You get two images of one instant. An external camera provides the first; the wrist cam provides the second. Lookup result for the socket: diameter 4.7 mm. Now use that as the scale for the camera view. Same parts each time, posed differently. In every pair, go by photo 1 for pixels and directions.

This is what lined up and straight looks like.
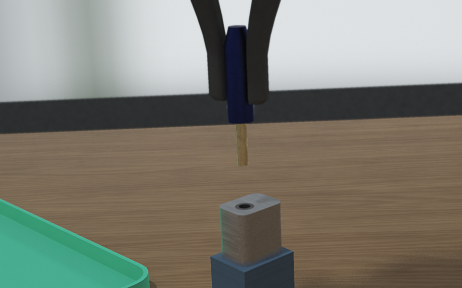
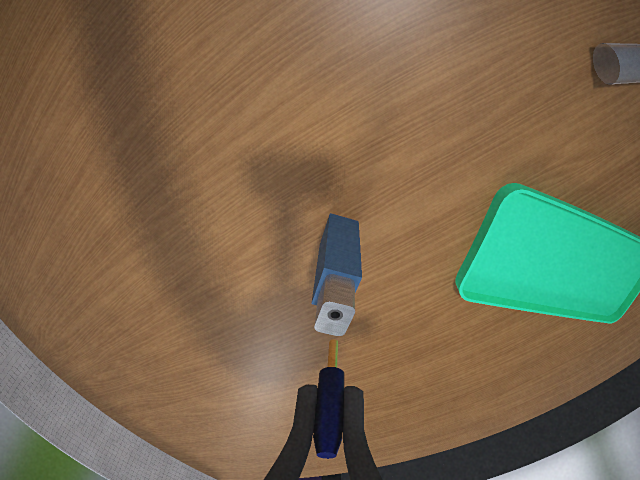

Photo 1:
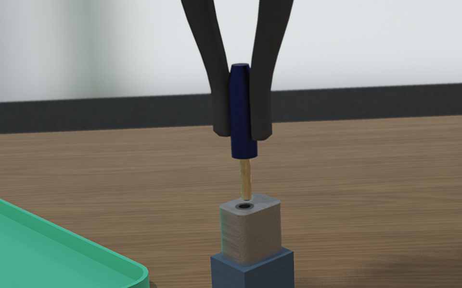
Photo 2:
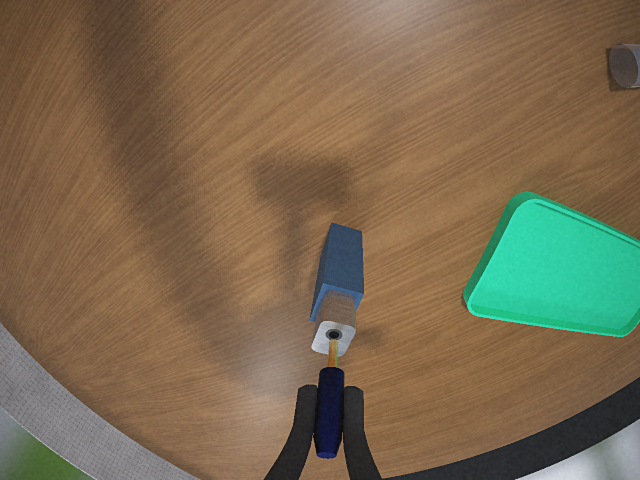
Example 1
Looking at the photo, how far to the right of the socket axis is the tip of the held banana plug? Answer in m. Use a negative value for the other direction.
0.0010

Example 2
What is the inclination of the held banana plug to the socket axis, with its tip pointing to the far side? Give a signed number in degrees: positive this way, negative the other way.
-1.5

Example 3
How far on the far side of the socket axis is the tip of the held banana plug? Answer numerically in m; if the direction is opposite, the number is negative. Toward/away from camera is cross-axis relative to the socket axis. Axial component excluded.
0.0017
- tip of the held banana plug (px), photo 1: (246, 199)
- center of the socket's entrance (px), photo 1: (244, 206)
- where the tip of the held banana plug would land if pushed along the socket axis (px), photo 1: (247, 204)
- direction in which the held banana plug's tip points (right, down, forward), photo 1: [0.05, 0.96, 0.26]

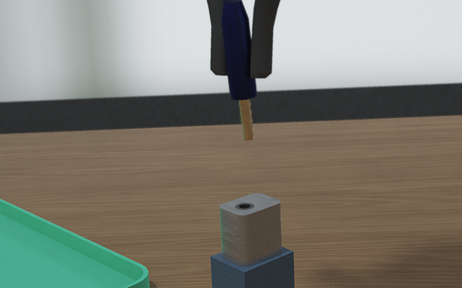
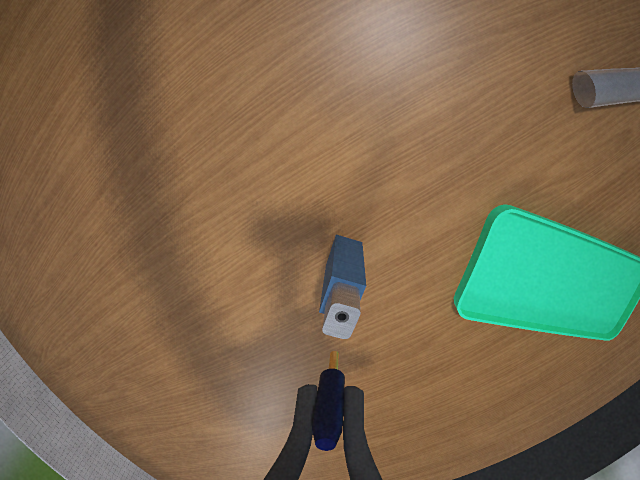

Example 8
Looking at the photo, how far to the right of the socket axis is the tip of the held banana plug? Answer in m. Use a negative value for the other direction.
0.0027

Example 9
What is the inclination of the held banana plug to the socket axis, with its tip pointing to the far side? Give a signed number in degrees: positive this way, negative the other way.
7.2

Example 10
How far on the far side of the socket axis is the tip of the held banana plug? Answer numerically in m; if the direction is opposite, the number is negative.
-0.0006
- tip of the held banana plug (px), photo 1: (248, 139)
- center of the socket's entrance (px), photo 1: (244, 206)
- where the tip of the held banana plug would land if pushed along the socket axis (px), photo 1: (251, 206)
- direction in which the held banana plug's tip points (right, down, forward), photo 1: [0.12, 0.91, 0.40]

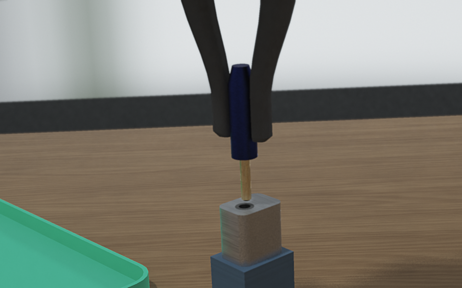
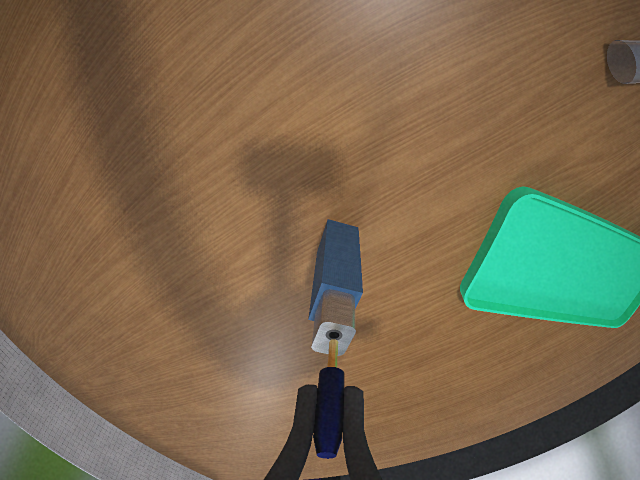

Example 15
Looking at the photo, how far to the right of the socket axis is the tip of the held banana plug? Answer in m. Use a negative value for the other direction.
0.0009

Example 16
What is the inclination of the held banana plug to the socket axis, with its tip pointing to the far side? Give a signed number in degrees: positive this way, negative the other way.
1.1

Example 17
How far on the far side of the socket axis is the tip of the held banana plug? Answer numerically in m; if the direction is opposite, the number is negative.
0.0013
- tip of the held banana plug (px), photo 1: (246, 199)
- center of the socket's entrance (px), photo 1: (244, 206)
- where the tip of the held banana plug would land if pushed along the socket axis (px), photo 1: (246, 205)
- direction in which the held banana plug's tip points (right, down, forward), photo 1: [0.05, 0.95, 0.30]

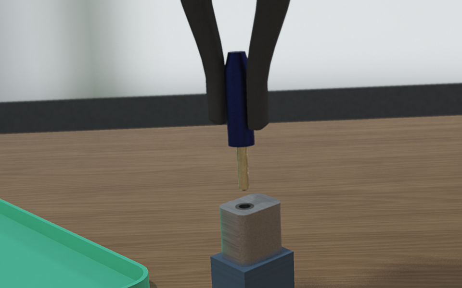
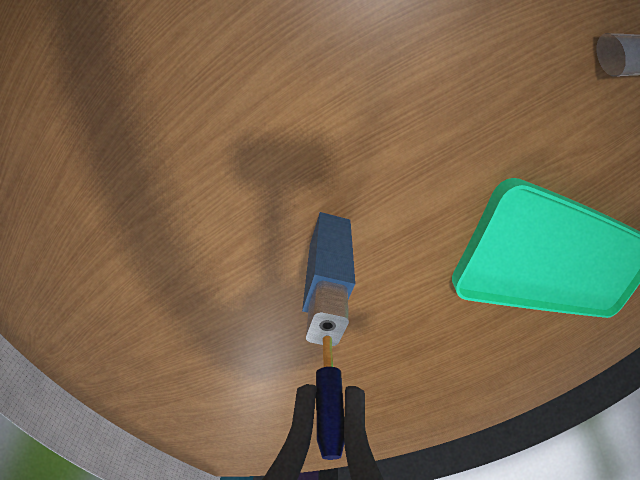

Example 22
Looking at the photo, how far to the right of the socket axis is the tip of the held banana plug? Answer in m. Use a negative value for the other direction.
0.0000

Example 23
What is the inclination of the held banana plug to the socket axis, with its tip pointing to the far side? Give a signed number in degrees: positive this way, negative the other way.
-4.8

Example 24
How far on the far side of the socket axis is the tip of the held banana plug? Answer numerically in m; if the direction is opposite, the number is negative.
0.0000
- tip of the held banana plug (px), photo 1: (243, 189)
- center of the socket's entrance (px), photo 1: (244, 206)
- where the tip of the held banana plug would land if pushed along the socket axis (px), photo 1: (244, 206)
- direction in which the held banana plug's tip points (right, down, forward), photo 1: [0.06, 0.98, 0.20]

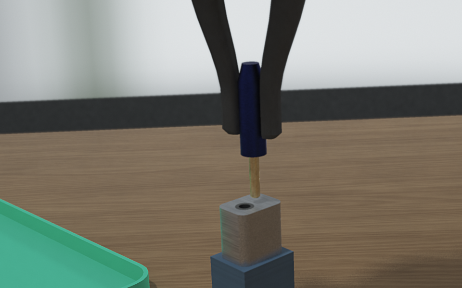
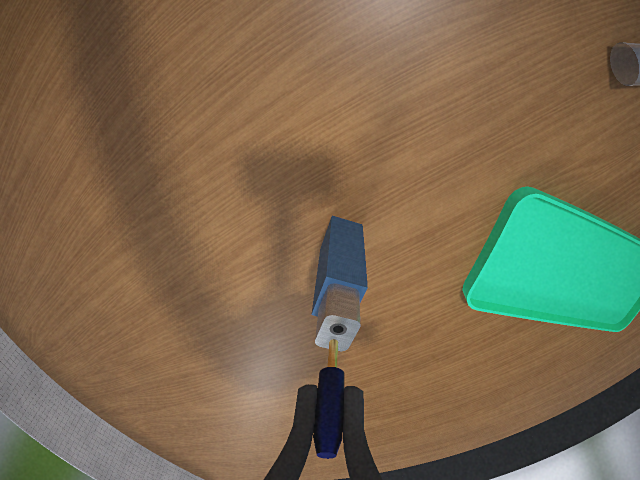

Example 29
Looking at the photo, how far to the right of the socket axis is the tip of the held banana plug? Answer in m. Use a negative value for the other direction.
0.0044

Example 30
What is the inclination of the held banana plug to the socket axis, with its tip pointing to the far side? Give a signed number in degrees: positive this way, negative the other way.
0.0

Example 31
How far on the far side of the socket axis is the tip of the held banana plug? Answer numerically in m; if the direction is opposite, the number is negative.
0.0036
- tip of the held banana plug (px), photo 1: (255, 197)
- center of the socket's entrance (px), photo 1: (244, 206)
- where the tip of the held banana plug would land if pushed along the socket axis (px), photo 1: (255, 202)
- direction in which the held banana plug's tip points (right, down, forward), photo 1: [0.04, 0.96, 0.28]
